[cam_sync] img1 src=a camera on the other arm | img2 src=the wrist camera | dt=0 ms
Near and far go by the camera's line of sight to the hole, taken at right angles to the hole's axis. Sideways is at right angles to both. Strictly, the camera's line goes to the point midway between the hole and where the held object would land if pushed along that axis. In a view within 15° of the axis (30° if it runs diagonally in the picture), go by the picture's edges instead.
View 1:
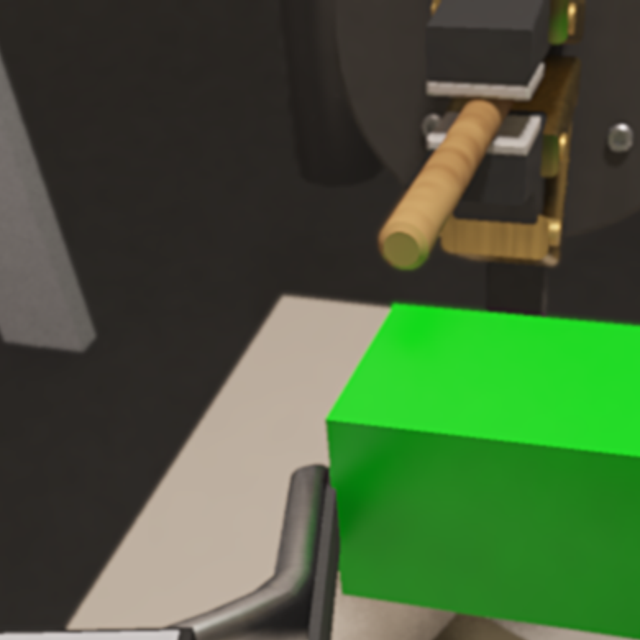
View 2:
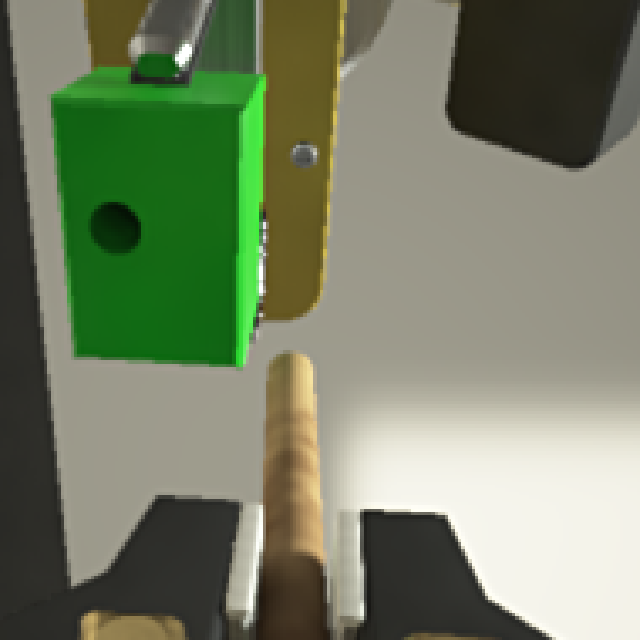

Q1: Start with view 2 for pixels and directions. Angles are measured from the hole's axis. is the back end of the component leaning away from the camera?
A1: no
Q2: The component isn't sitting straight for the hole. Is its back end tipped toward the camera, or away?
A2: Toward
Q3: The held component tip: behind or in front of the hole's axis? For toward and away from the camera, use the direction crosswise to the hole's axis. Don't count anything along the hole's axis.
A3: behind
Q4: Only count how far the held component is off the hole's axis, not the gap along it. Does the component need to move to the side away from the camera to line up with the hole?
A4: No
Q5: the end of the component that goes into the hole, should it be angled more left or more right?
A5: right
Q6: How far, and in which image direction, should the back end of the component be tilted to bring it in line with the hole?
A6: 2° to the left
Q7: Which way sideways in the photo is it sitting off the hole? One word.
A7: right
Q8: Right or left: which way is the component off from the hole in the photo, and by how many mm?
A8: Right, 27 mm
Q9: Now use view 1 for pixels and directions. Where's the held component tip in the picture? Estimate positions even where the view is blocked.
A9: (401, 248)
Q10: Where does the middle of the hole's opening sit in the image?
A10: (541, 432)
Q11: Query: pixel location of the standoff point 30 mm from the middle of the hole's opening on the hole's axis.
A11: (569, 323)
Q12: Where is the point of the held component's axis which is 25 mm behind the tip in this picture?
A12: (451, 167)
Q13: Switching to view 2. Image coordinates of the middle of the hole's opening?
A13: (115, 228)
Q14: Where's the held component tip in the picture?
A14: (289, 369)
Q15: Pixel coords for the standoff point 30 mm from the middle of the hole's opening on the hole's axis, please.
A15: (46, 322)
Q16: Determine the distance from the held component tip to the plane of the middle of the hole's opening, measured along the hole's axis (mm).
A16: 1 mm
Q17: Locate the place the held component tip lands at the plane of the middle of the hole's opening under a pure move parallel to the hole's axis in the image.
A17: (290, 368)
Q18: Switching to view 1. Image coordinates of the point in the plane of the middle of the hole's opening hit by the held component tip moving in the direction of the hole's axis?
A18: (400, 250)
